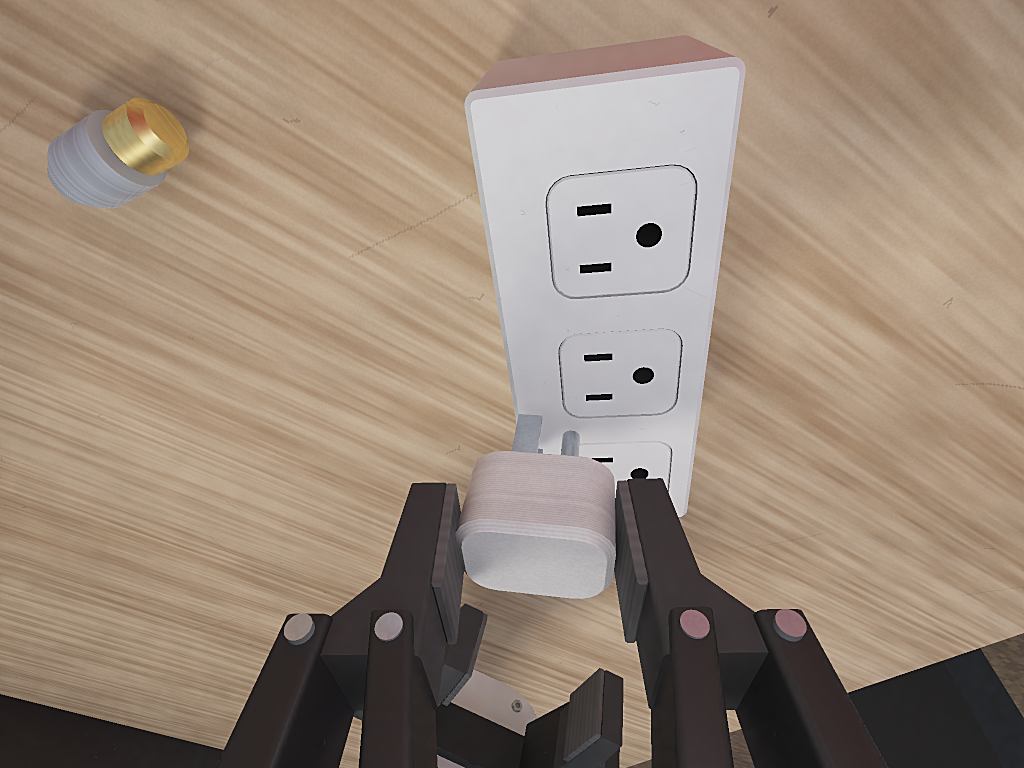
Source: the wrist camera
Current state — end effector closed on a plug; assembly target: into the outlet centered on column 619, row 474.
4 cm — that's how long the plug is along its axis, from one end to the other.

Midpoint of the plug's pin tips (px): (549, 434)
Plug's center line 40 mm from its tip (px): (533, 565)
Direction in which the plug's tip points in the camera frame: [0.14, -0.62, 0.77]
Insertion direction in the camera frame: [0.07, -0.62, 0.78]
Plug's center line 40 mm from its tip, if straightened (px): (546, 565)
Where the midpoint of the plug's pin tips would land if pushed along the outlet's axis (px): (550, 429)
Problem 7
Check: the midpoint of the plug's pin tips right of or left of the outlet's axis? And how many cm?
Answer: Left, 1.89 cm
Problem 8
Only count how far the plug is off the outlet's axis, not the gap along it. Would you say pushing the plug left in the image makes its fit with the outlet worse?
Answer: Yes
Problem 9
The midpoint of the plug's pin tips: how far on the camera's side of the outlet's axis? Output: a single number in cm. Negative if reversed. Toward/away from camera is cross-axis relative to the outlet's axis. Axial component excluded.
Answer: 1.92
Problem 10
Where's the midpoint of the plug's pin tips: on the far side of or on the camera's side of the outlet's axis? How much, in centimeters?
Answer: Camera's side, 1.92 cm
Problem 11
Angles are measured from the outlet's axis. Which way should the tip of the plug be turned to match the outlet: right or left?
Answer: Left
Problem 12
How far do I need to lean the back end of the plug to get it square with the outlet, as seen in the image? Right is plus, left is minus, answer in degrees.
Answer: 4°
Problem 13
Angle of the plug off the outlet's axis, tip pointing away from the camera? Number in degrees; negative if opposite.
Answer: 0
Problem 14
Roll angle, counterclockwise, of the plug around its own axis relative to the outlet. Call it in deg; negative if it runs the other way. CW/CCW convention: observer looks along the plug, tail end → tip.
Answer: -5
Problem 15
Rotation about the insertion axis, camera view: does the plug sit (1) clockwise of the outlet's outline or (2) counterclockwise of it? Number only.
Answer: 1
